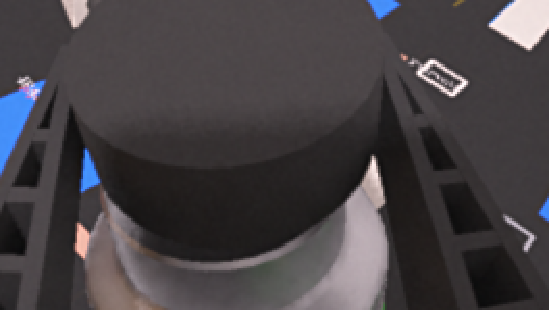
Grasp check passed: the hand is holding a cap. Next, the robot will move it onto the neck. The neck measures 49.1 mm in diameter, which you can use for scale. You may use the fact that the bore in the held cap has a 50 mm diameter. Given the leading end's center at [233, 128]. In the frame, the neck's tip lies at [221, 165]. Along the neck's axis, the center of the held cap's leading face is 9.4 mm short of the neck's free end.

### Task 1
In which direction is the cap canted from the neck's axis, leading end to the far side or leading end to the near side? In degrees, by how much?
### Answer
5° to the far side
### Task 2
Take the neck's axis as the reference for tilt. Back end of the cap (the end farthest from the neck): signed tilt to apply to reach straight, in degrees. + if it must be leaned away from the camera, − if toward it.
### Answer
5°
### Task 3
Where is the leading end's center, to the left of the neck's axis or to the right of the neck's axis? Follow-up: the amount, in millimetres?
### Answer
3.3 mm right
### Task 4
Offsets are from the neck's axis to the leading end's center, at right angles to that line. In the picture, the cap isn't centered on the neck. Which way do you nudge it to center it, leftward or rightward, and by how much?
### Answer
Leftward, 3.3 mm
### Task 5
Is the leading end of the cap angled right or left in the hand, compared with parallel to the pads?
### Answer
right
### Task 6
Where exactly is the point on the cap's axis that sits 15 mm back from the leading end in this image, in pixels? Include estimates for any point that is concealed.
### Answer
[225, 70]
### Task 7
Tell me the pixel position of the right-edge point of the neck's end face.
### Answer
[339, 147]
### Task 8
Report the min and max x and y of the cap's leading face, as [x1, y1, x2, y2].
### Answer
[94, 36, 377, 249]
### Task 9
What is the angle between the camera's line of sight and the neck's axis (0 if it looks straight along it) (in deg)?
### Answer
44
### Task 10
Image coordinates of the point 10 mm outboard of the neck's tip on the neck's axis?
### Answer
[215, 129]
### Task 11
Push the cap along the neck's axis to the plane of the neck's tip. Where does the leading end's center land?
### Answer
[238, 162]
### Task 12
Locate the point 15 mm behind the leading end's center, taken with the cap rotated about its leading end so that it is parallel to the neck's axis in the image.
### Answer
[225, 65]
